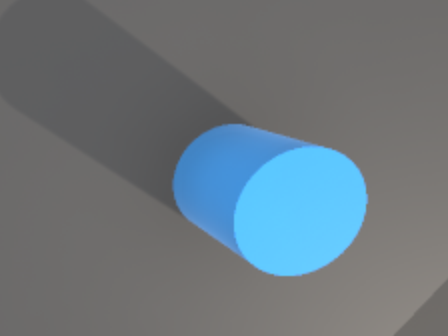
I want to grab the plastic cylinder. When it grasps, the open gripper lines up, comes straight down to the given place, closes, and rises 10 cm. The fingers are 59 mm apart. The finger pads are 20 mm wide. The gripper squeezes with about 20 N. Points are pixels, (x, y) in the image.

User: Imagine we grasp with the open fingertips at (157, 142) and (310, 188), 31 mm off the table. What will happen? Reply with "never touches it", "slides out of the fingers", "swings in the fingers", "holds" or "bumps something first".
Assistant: bumps something first
